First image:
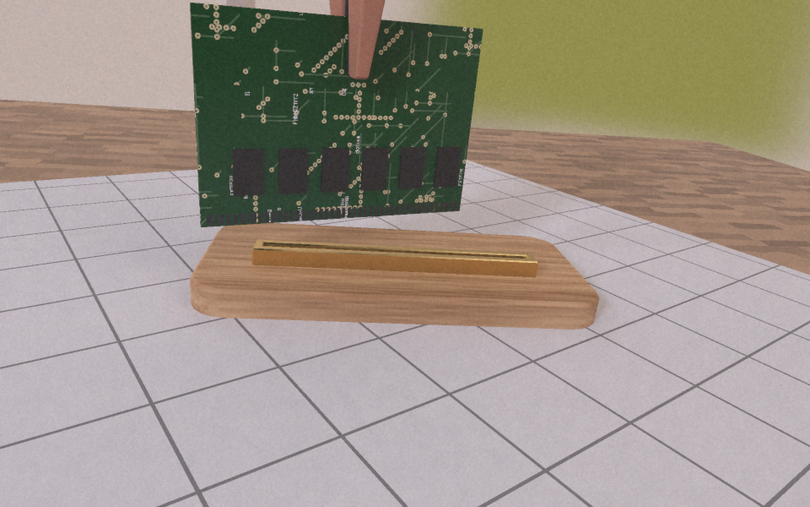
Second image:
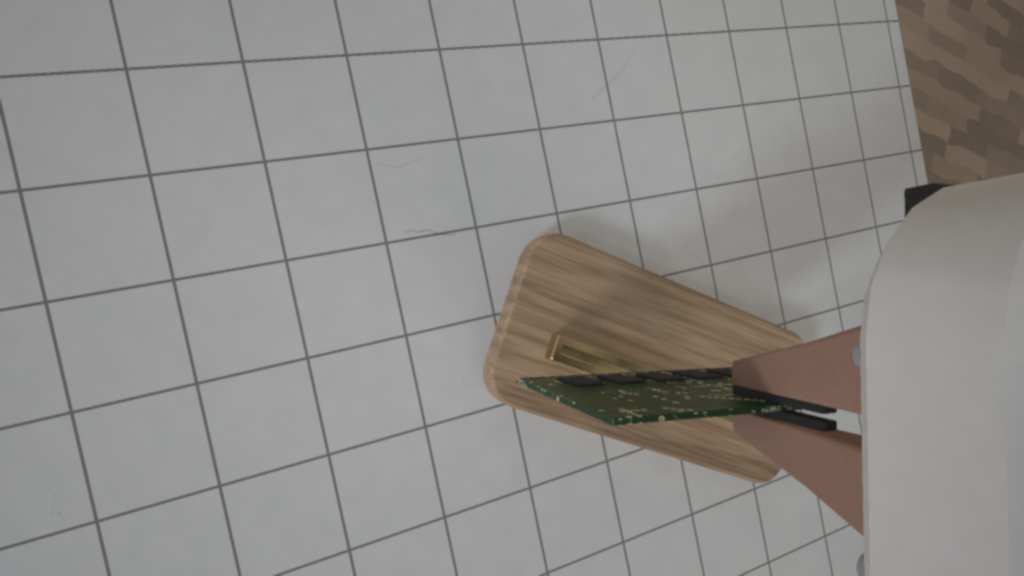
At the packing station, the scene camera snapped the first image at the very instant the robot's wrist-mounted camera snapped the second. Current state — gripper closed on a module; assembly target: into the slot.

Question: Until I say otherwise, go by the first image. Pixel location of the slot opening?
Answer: [398, 250]
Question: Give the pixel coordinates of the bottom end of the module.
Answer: [342, 217]
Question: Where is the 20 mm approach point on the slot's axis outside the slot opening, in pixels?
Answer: [403, 196]
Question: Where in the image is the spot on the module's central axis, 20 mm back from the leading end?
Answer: [344, 160]
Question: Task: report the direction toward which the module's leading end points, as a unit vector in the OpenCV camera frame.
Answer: [-0.09, 0.92, 0.38]
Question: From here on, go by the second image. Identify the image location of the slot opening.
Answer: [669, 387]
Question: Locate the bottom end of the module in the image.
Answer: [640, 373]
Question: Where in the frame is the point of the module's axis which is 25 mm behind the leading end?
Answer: [684, 384]
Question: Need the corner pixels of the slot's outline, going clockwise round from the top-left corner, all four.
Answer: [566, 346], [762, 416], [760, 423], [564, 354]
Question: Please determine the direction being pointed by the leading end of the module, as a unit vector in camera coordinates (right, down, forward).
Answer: [-0.31, 0.02, 0.95]
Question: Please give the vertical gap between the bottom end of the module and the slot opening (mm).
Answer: 10.9
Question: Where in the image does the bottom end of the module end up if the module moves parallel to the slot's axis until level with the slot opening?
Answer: [625, 370]
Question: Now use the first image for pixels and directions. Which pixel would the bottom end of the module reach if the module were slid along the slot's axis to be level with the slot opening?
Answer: [340, 247]
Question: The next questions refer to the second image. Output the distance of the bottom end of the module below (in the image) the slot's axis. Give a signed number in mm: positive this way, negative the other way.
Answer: -2.6
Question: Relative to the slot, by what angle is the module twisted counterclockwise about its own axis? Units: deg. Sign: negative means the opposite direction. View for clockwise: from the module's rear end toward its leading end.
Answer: 20
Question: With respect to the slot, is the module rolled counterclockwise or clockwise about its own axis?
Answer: Counterclockwise
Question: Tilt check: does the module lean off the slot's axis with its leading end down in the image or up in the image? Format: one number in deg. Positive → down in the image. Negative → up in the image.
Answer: -1
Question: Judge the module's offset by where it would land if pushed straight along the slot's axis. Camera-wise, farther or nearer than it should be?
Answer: Nearer
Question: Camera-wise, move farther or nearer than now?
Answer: Farther
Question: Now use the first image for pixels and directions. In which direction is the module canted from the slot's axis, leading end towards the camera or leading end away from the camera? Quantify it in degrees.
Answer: 1° away
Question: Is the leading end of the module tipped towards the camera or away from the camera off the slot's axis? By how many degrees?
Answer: 1° away
